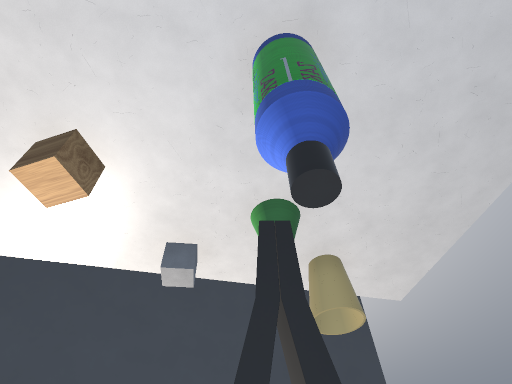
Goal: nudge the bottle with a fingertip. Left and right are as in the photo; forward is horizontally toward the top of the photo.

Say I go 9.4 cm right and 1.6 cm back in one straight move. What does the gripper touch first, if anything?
Nothing
